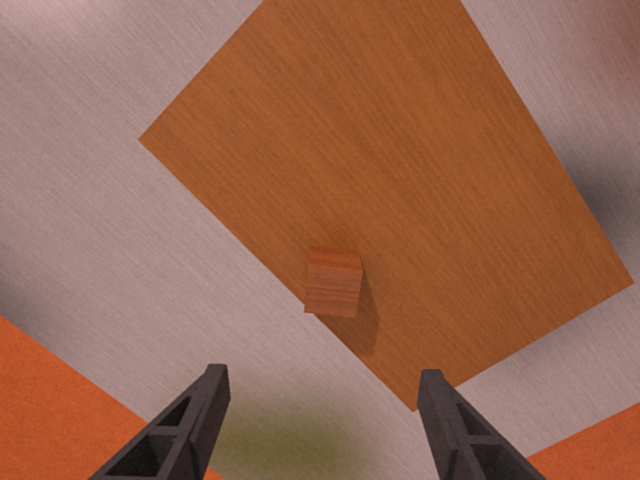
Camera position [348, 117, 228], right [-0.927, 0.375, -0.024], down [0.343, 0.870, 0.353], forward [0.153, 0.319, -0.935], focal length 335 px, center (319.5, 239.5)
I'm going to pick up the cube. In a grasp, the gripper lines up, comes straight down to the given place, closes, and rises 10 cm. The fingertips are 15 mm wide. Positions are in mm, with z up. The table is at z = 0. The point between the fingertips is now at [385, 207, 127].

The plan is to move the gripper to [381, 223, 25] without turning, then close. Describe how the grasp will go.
It's held firmly, and lifts cleanly.

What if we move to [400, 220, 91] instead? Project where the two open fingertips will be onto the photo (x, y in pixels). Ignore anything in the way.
[236, 355] and [380, 359]

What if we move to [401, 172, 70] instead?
[203, 259] and [343, 262]

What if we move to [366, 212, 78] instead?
[292, 308] and [433, 311]

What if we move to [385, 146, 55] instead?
[214, 195] and [351, 197]
